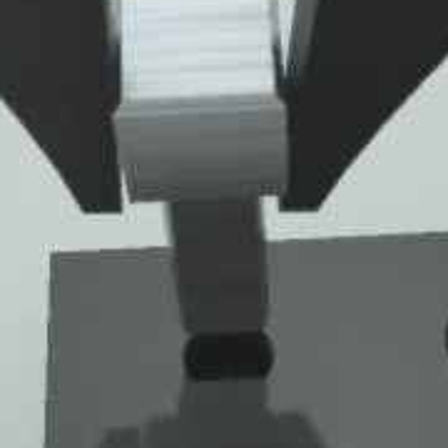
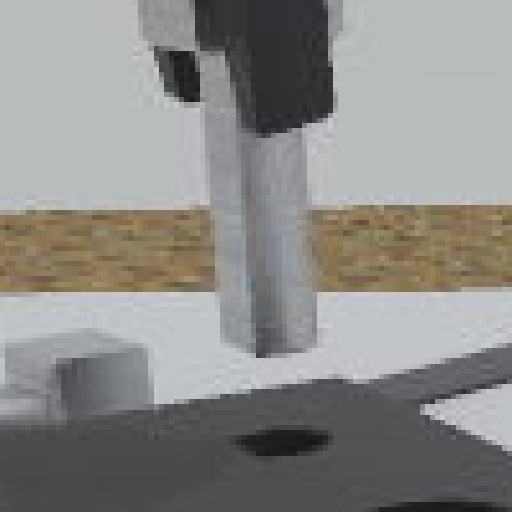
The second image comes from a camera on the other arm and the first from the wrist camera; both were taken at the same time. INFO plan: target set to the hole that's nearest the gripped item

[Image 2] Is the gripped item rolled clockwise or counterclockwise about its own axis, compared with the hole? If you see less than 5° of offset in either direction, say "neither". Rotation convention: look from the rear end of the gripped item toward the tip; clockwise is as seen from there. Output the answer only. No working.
neither
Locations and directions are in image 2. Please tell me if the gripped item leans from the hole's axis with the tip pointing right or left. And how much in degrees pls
0°
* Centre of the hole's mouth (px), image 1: (228, 356)
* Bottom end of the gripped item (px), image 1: (224, 313)
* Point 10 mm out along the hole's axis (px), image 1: (224, 314)
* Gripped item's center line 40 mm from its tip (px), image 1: (200, 83)
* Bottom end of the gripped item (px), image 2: (266, 346)
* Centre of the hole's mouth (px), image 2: (275, 442)
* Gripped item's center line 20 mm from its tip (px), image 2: (251, 156)
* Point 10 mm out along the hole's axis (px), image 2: (268, 350)
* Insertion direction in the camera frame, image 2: [0.05, 0.95, 0.31]
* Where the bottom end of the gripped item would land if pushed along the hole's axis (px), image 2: (274, 442)
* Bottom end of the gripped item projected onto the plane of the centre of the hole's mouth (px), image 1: (228, 357)
